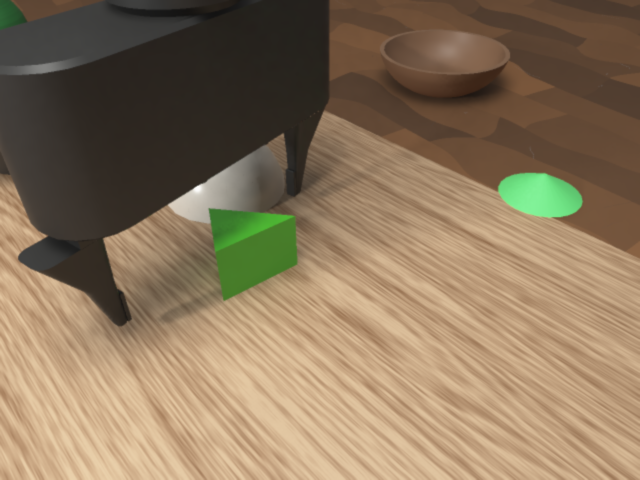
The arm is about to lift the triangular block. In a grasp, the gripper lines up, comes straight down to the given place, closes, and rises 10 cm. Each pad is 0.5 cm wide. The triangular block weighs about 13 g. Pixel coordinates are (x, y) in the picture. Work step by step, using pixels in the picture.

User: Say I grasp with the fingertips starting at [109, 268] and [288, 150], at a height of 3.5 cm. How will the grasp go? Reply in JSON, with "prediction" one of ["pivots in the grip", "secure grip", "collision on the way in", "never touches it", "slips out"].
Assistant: Way in: clear.
Between the pads: nothing. They close 0.9 cm short of it.
Answer: {"prediction": "never touches it"}
